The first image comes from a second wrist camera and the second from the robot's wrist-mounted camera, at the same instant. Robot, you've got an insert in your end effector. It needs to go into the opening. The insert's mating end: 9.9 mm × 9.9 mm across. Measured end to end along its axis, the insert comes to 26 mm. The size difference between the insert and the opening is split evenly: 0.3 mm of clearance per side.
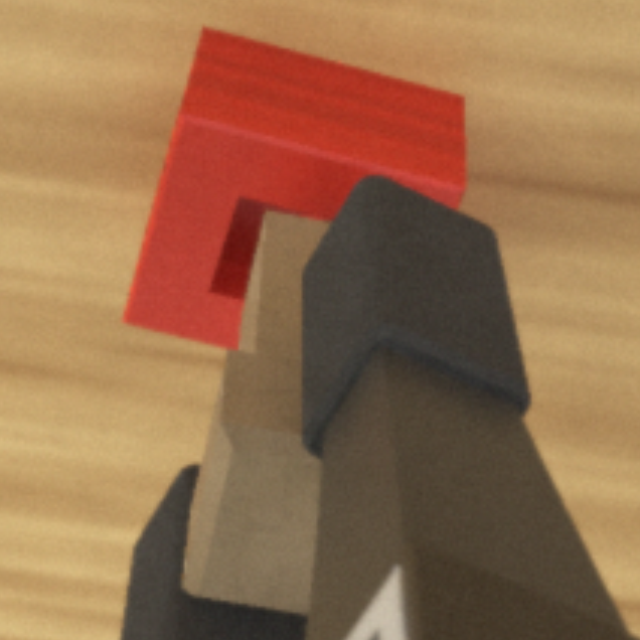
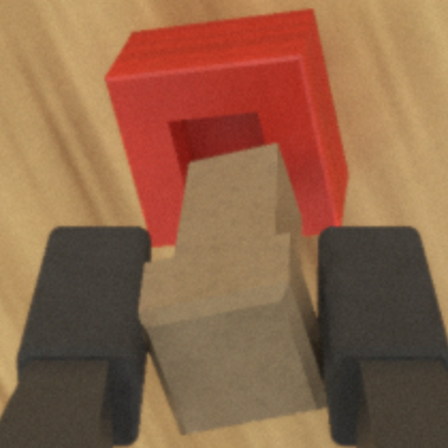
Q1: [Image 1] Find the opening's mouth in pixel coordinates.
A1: (286, 261)

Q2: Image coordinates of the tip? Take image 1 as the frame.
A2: (316, 275)

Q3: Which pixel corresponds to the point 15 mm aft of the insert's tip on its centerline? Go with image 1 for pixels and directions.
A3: (313, 411)

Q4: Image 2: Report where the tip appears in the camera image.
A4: (246, 191)

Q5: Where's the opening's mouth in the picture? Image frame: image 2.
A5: (222, 157)

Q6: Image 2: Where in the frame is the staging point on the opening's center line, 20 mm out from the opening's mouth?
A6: (183, 271)

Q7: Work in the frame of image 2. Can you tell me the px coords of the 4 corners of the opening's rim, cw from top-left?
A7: (167, 121), (257, 111), (277, 193), (188, 201)

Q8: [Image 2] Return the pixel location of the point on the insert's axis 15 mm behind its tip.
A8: (239, 282)

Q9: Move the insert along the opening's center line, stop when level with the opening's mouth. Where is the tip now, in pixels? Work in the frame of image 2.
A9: (252, 170)

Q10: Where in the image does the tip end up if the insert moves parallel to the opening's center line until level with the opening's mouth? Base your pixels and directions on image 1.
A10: (320, 239)

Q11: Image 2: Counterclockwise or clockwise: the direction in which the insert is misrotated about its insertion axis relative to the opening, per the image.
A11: counterclockwise

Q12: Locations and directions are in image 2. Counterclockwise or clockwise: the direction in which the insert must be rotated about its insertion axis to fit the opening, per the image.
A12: clockwise

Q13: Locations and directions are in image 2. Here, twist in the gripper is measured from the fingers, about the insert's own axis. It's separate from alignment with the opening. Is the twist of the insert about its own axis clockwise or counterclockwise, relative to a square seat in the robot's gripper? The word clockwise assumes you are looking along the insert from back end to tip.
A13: Counterclockwise

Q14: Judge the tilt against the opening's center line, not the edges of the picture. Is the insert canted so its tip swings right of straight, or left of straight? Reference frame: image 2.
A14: Left

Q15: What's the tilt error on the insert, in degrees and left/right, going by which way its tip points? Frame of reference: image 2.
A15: 7° left

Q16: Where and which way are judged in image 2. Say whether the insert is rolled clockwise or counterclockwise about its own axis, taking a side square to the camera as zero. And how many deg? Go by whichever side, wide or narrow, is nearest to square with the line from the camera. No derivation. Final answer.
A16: 20° counterclockwise
